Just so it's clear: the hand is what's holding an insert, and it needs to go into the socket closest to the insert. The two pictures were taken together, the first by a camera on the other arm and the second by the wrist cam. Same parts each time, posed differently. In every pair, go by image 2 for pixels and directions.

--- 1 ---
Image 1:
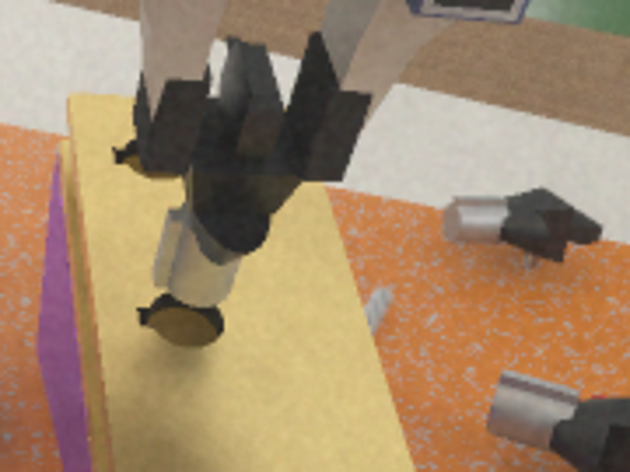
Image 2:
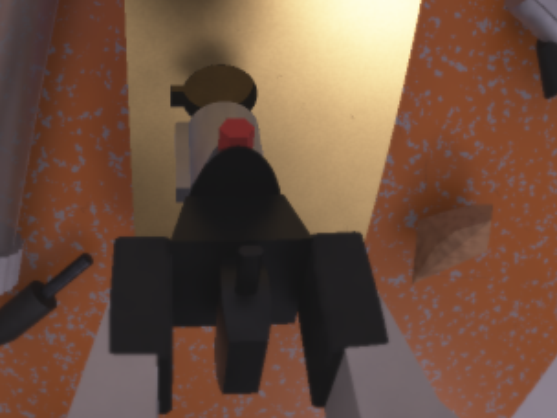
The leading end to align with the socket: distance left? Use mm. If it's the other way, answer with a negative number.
0.0

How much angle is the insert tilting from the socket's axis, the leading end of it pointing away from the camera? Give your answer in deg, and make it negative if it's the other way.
0.0

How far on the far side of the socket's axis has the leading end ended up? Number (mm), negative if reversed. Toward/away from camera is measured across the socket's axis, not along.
0.0

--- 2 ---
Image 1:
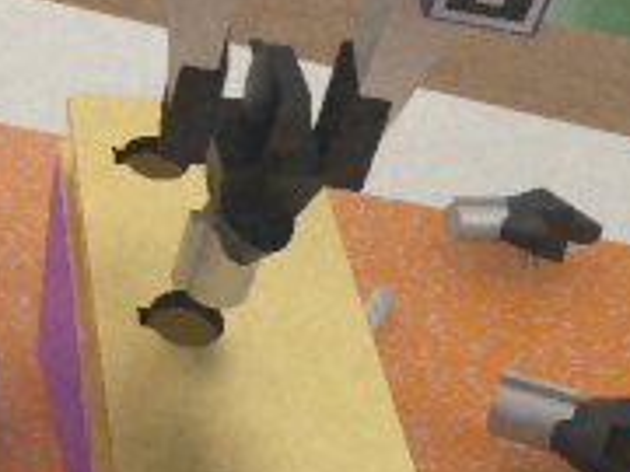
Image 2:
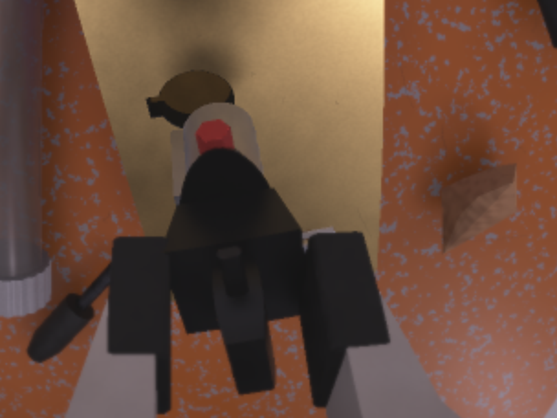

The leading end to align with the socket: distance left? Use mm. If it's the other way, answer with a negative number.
3.7

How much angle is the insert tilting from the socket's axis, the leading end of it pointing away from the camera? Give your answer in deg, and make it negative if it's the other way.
1.8

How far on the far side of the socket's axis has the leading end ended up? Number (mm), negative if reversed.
-0.5

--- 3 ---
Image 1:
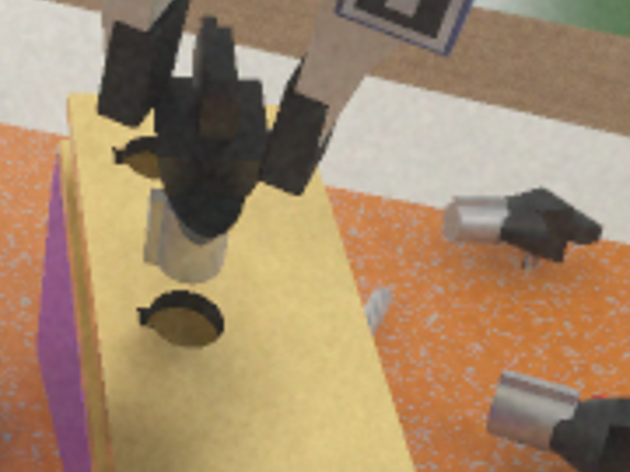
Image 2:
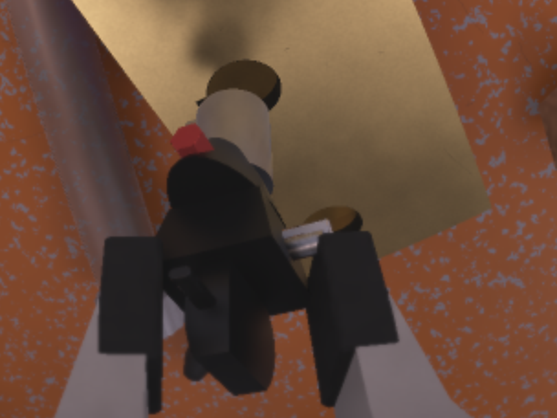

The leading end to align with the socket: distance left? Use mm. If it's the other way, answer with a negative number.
-2.7

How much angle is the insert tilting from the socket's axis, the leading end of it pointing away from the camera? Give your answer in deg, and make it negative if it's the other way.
-5.1

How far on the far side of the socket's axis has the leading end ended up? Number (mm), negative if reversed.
-3.8

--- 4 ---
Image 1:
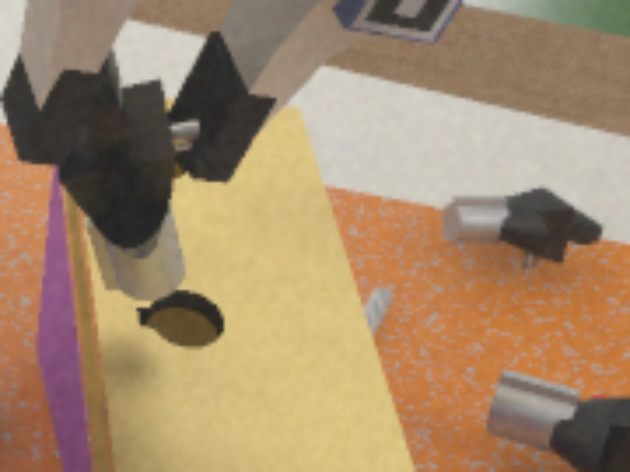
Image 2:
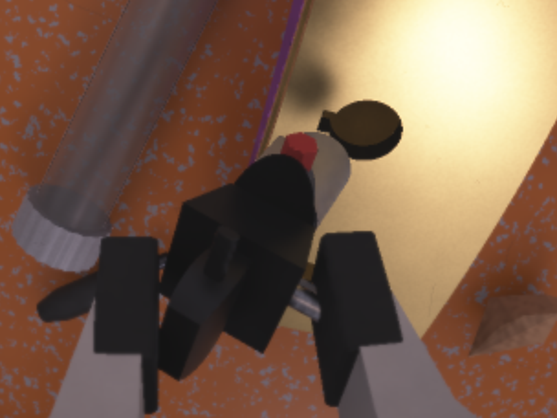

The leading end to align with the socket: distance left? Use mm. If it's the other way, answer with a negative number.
-9.0

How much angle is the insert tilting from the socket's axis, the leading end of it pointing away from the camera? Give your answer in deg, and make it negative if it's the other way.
7.6

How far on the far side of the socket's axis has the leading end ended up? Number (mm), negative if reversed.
-2.2

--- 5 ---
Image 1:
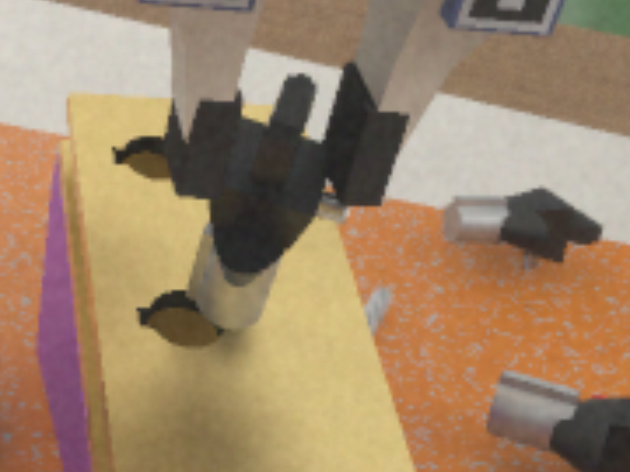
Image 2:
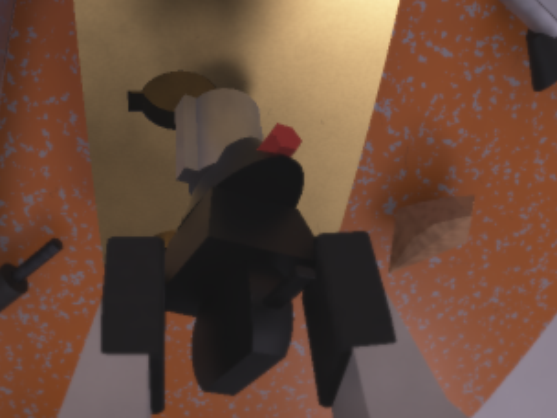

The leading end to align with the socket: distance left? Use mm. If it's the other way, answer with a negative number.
7.6

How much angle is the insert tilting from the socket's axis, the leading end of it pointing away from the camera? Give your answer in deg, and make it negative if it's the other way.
0.0

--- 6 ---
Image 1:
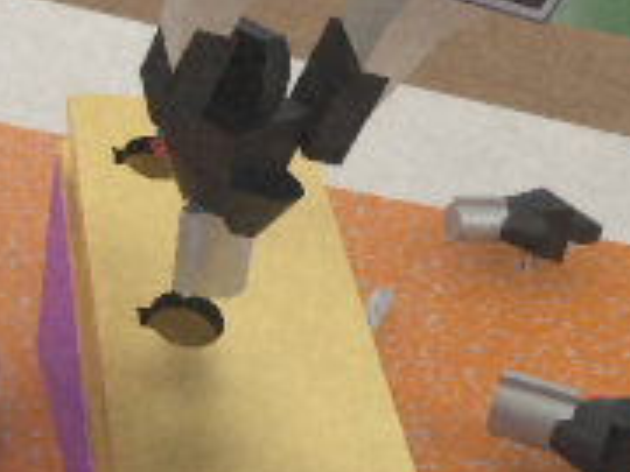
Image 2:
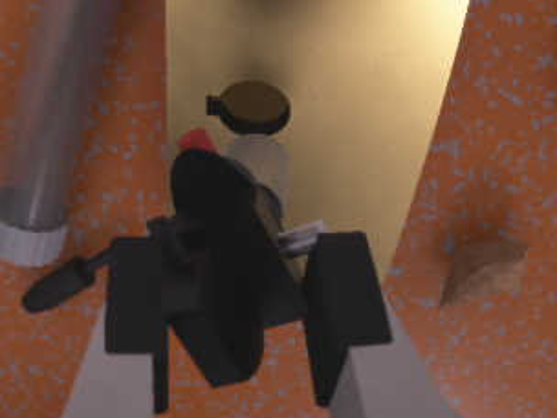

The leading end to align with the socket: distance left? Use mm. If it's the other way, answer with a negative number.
2.0

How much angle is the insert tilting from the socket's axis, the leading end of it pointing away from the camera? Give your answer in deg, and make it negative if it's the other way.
14.6

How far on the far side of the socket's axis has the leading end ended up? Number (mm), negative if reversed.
2.1
